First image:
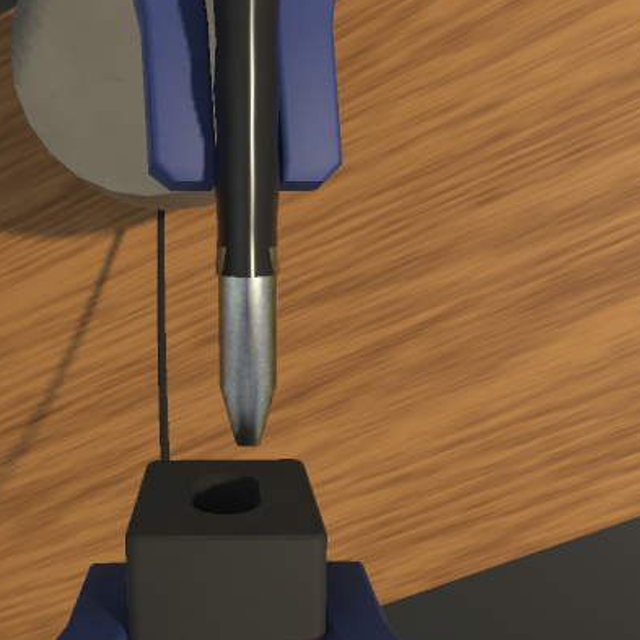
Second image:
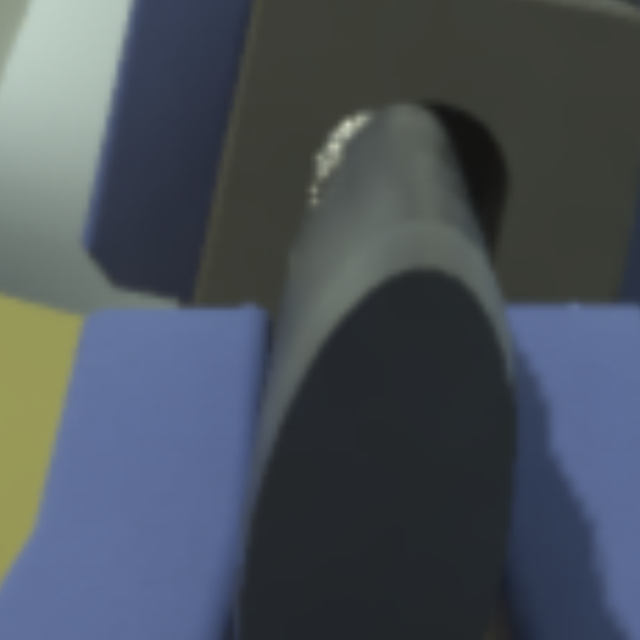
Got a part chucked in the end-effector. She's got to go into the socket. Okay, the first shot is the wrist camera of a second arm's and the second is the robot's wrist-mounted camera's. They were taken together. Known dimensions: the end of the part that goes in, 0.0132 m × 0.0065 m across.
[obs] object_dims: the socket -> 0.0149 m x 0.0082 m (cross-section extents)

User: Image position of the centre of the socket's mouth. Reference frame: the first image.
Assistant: (225, 492)

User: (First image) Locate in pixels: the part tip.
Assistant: (248, 440)

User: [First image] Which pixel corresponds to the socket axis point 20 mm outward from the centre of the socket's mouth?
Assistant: (224, 327)

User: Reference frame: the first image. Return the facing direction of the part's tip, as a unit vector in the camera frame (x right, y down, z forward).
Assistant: [0.01, 0.98, 0.18]

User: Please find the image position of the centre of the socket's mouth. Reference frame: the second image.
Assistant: (416, 246)

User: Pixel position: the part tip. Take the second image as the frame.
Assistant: (370, 230)

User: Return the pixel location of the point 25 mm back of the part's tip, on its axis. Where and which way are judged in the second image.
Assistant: (372, 310)

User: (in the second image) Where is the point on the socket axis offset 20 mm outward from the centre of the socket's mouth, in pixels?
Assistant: (425, 306)

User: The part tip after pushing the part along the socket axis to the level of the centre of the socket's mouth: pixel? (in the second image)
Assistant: (370, 213)

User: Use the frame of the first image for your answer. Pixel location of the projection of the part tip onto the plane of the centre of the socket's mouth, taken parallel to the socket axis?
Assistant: (248, 495)

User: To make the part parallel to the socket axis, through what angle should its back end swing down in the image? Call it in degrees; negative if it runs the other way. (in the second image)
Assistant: 0

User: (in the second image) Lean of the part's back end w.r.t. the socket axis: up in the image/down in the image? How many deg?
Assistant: 0 degrees

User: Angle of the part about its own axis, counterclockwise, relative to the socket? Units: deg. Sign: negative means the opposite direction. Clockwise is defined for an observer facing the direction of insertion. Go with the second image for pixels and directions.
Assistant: -1

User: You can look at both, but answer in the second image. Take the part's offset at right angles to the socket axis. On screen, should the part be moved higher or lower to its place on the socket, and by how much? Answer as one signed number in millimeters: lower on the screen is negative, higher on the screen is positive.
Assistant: -2 mm

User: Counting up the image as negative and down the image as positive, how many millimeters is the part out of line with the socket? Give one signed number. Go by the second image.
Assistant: -2 mm

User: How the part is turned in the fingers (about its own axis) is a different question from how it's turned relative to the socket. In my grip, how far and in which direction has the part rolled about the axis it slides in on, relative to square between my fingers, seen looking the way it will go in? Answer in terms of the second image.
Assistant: 13° clockwise

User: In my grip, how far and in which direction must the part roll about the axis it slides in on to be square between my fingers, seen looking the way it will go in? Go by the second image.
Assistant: 13° counterclockwise

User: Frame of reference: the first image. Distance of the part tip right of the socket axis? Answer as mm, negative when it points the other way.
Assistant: 3

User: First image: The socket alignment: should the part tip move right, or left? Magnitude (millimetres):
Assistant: left, 3 mm
